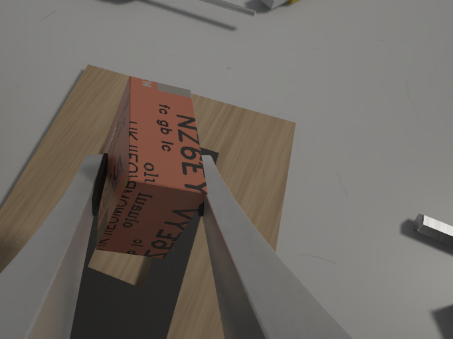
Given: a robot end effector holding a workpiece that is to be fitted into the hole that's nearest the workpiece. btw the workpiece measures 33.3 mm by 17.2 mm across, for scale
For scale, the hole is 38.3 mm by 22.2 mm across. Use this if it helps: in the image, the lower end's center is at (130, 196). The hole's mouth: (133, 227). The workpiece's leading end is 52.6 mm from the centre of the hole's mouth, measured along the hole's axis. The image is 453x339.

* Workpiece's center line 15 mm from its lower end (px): (147, 162)
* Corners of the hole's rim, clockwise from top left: (125, 176), (174, 193), (142, 288), (86, 266)
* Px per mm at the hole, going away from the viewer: 2.6
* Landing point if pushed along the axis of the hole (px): (134, 252)

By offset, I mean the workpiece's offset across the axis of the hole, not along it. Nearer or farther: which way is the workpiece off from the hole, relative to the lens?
Nearer

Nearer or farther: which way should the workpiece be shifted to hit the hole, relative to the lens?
Farther

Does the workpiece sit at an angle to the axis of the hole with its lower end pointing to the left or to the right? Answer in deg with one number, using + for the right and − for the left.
-19

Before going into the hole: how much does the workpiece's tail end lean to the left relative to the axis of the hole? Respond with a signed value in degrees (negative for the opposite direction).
-19

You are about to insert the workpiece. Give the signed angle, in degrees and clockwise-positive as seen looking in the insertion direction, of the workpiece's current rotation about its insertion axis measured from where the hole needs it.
-19°

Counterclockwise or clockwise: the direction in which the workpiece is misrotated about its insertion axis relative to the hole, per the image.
counterclockwise

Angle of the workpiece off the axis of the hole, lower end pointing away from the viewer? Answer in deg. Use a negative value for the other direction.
-11

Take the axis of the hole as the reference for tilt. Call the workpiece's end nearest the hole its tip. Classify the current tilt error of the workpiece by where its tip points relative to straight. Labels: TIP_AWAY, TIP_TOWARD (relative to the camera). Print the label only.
TIP_TOWARD
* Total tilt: 22 degrees
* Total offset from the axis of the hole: 9 mm
